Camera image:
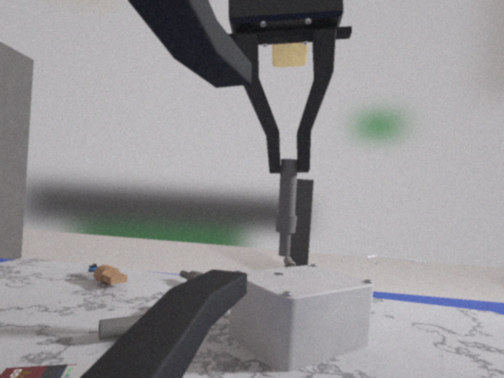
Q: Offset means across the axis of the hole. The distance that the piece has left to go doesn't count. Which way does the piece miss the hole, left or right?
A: right
